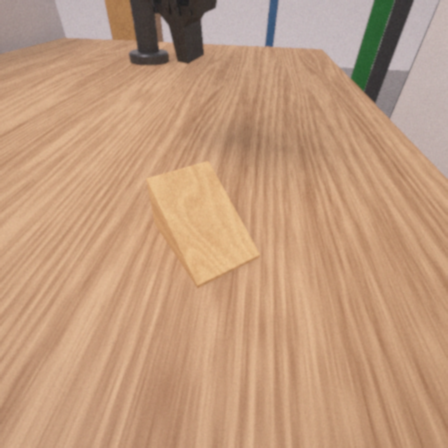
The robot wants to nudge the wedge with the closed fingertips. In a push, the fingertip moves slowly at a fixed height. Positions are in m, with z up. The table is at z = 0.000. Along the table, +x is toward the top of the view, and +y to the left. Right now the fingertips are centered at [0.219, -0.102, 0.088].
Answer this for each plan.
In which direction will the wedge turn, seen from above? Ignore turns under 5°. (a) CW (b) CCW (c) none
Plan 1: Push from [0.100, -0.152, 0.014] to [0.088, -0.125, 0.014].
c
